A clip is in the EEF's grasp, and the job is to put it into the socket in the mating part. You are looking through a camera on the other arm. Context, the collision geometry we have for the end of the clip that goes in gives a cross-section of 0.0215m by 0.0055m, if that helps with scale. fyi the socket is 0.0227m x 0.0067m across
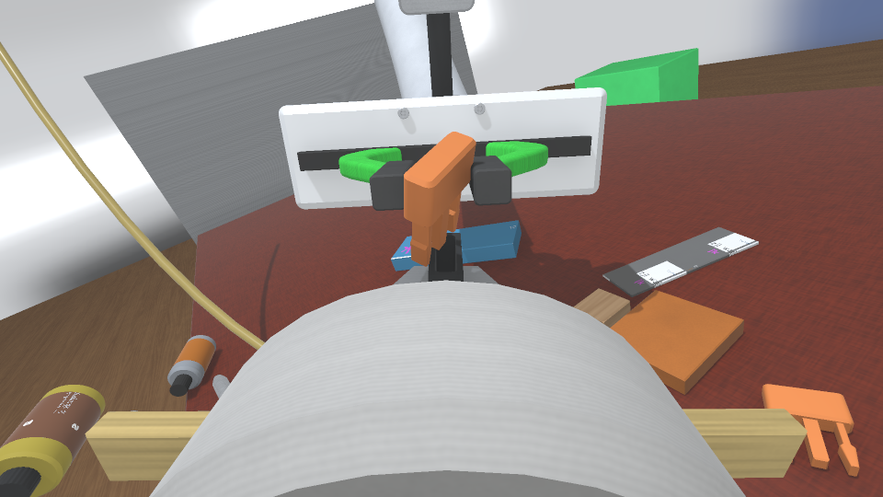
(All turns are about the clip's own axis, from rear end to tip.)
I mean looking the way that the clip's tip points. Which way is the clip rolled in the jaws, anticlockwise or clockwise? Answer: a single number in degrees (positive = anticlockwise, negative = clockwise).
-30
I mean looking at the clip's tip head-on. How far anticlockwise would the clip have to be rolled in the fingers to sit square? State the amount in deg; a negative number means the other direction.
-30
